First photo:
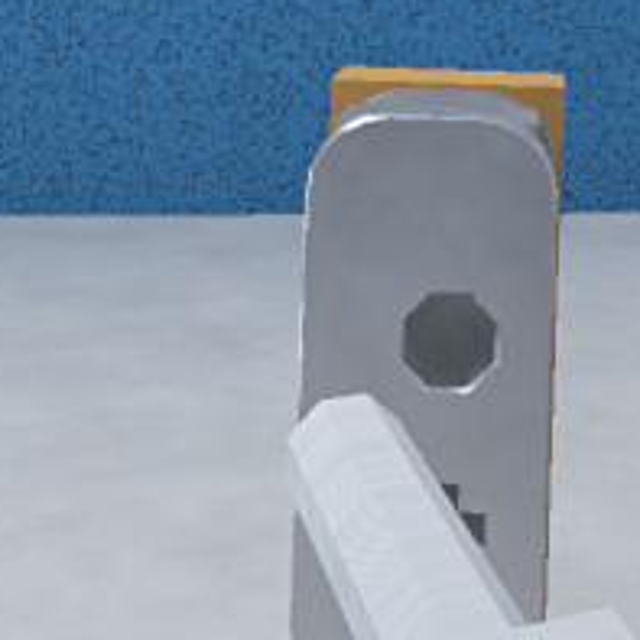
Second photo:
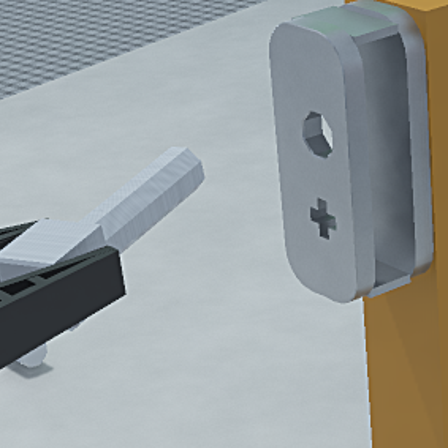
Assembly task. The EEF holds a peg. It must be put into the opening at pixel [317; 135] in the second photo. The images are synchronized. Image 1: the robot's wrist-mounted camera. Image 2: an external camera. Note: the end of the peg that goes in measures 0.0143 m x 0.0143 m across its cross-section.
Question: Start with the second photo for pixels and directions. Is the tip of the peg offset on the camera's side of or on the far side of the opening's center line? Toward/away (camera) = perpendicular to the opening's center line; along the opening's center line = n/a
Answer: Far side

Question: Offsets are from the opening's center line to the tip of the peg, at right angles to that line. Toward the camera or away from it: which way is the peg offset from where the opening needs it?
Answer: Away

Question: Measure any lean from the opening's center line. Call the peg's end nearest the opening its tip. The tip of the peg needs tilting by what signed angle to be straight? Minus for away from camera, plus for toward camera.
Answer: +18°

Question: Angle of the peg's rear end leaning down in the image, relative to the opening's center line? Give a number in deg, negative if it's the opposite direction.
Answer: +15

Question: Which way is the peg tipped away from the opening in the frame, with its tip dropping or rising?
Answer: rising
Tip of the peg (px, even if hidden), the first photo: [341, 447]
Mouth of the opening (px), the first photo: [448, 342]
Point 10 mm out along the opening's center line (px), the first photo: [443, 362]
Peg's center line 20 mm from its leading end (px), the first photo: [384, 529]
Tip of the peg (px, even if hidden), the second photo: [185, 166]
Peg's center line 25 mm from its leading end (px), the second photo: [142, 203]
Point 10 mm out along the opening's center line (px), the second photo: [292, 143]
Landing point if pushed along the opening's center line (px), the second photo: [297, 130]
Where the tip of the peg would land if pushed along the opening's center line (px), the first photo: [379, 344]

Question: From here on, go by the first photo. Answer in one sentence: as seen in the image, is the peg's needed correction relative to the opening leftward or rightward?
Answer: Its needed correction is rightward.

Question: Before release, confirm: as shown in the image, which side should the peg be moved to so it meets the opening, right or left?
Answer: Right
